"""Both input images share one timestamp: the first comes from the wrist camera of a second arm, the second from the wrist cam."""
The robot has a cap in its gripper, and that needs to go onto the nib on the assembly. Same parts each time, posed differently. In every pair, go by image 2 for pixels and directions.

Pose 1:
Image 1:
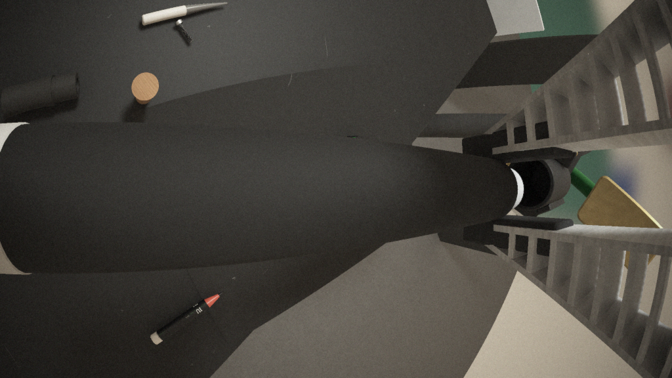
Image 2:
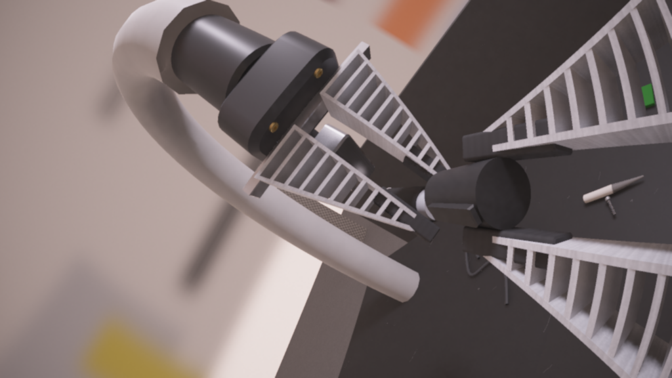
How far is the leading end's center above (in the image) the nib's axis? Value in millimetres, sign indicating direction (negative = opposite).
4.3

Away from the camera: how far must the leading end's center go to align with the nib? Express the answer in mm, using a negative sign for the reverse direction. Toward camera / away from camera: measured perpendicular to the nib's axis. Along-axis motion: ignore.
2.5

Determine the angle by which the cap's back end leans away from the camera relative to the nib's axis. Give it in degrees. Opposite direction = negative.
1.3
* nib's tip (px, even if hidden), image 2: (444, 205)
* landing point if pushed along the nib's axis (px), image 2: (440, 195)
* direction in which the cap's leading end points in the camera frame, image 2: [-0.04, 0.04, 1.00]

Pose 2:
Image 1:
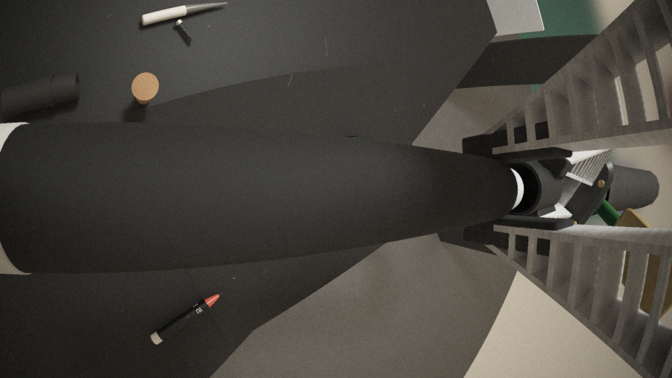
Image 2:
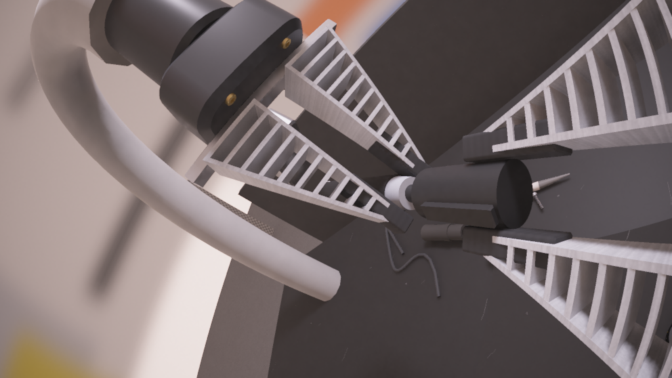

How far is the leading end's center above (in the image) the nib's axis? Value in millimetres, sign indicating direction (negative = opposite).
0.0

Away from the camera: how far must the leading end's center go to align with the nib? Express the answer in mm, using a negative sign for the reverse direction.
0.0

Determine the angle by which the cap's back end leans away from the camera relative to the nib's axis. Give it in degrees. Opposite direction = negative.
0.0
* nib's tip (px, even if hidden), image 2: (421, 193)
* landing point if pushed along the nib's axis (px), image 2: (421, 193)
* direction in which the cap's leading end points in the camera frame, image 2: [-0.35, 0.01, 0.94]

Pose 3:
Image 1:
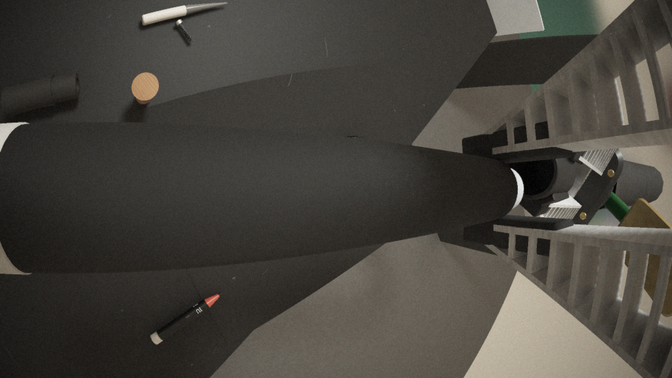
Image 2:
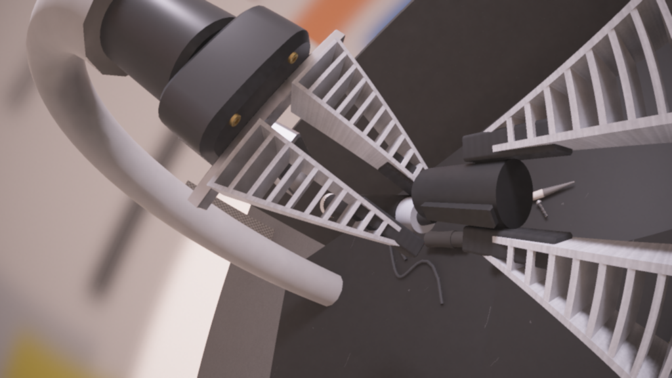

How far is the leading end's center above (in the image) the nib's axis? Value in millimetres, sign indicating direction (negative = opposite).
9.4

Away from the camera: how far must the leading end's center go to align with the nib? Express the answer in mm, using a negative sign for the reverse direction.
2.7

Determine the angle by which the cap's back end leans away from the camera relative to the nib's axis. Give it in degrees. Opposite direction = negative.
-0.5
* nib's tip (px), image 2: (434, 217)
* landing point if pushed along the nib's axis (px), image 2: (430, 193)
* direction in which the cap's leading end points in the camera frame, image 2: [-0.34, 0.01, 0.94]

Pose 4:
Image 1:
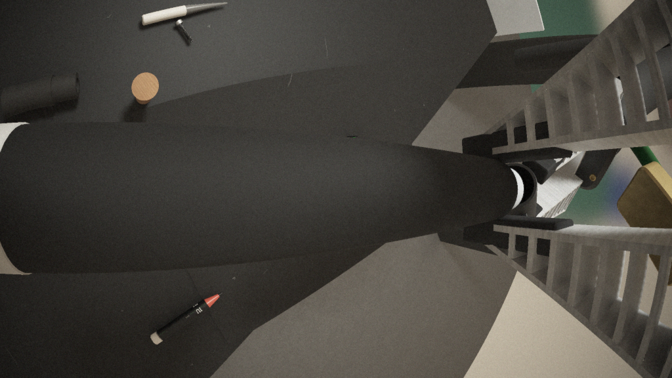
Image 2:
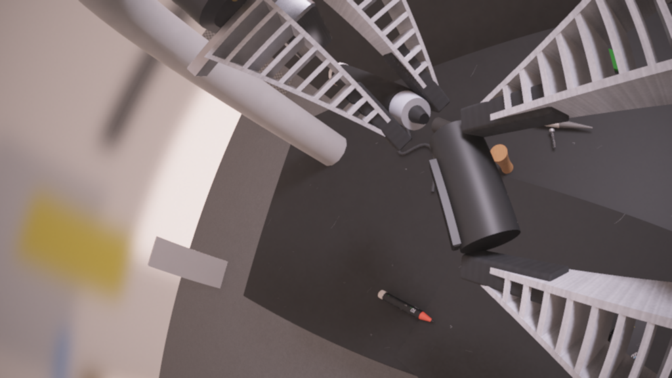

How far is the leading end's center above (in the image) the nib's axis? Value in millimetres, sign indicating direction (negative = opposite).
-0.2

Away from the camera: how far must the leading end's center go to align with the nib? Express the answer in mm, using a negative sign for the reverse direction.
-5.0
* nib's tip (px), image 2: (424, 118)
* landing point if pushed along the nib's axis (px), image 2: (432, 124)
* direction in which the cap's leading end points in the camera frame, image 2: [-0.10, -0.87, 0.49]

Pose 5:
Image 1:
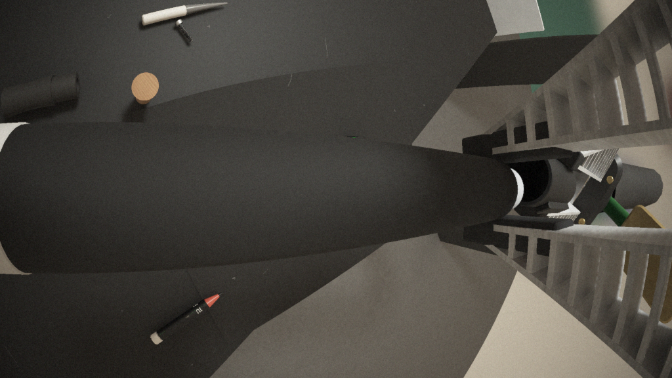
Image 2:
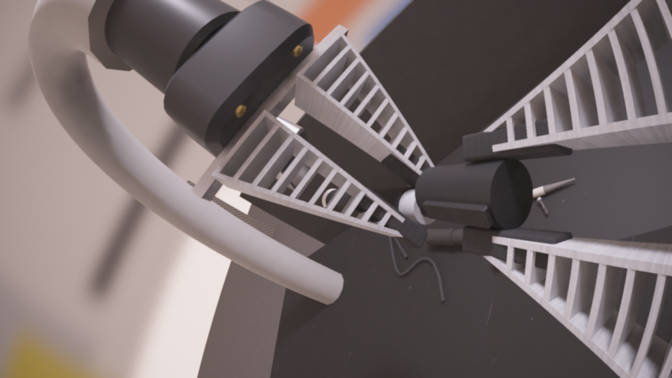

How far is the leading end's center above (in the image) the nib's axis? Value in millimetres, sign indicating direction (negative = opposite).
6.6

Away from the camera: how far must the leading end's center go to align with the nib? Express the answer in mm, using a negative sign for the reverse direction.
2.1

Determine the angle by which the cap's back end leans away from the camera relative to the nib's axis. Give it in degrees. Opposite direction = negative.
-5.2
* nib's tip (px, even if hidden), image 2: (437, 208)
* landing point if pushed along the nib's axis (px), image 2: (433, 192)
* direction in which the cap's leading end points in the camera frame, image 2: [-0.26, -0.01, 0.97]

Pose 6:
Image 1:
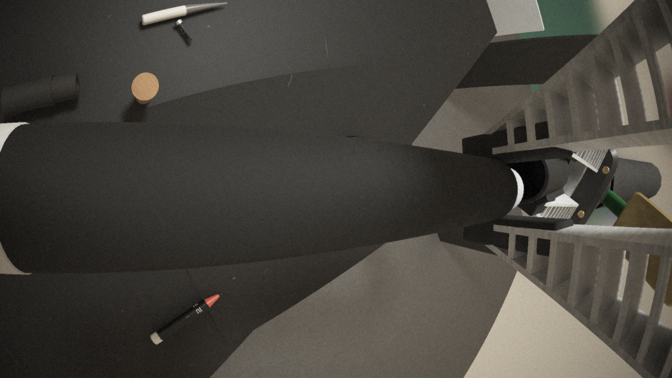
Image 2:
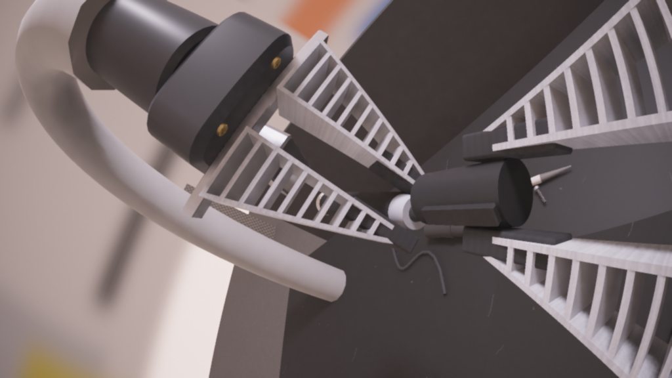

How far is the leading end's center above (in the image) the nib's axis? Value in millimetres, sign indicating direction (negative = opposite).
6.1

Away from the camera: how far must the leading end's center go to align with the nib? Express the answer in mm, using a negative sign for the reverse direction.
0.9

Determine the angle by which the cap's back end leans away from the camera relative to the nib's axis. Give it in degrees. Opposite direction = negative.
1.2
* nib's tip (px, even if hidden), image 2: (426, 214)
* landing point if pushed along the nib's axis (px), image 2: (425, 198)
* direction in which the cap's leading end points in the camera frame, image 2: [-0.37, 0.08, 0.93]
